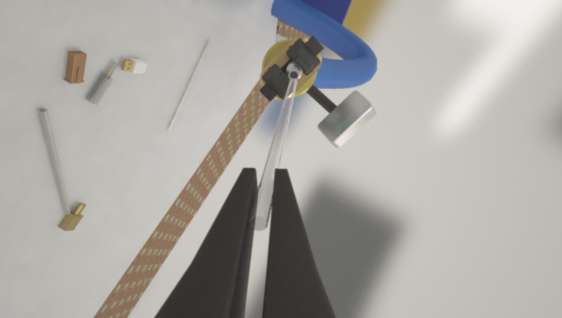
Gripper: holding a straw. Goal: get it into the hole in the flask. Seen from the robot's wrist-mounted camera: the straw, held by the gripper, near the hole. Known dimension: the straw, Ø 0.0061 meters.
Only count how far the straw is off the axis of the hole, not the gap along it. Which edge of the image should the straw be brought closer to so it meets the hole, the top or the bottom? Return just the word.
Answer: top

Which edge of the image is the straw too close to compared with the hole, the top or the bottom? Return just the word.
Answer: bottom

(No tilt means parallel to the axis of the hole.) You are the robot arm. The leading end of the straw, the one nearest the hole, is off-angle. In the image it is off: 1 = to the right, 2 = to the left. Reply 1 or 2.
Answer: 1

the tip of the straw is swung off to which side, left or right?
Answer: right

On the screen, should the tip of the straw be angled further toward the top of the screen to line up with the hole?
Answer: No

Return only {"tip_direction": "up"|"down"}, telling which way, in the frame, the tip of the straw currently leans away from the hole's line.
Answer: {"tip_direction": "up"}
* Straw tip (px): [293, 81]
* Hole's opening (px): [293, 75]
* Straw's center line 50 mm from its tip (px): [288, 102]
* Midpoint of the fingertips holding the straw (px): [266, 181]
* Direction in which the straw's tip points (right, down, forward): [0.10, -0.49, 0.87]
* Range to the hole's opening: 26.8 cm

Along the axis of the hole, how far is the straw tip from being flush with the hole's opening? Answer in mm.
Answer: Hard to tell when looking along the axis: roughly 19 to 47 mm. A side view would settle it.
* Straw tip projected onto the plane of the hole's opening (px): [293, 77]
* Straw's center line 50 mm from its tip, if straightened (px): [292, 91]
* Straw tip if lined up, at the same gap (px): [293, 79]
